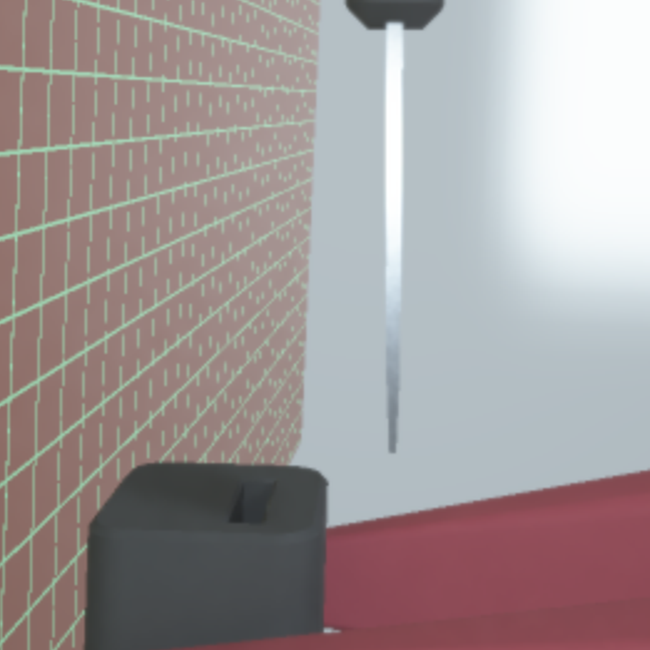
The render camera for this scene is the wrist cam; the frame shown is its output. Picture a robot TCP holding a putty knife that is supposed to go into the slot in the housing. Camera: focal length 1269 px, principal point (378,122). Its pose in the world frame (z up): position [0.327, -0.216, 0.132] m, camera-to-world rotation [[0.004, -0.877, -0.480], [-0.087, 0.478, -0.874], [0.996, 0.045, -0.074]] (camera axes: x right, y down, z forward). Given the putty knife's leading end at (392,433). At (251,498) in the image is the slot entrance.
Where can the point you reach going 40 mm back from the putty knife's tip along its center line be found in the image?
(394,40)
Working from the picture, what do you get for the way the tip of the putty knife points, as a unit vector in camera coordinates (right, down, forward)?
[0.00, 1.00, 0.02]
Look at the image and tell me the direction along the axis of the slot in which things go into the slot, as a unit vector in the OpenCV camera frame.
[-0.03, 1.00, -0.02]
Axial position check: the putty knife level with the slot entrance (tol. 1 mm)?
no
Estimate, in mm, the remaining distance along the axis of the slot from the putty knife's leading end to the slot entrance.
10.3 mm
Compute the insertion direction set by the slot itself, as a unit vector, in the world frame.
[-0.87, 0.49, 0.02]
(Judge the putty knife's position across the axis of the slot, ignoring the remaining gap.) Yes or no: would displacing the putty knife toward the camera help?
No
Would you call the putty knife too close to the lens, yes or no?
Yes
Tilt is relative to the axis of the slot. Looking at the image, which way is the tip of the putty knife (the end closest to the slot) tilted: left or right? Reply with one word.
right
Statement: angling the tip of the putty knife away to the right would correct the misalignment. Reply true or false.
false
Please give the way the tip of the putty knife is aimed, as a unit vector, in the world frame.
[-0.89, 0.46, 0.04]
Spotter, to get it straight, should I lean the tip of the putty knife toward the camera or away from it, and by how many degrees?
Toward the camera, 2°
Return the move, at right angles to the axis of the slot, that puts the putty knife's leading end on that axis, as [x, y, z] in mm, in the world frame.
[-5.3, -8.9, -16.0]
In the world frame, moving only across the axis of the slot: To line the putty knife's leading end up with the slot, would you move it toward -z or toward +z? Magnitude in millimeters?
-z, 16.0 mm
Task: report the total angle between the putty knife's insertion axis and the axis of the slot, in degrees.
2 degrees
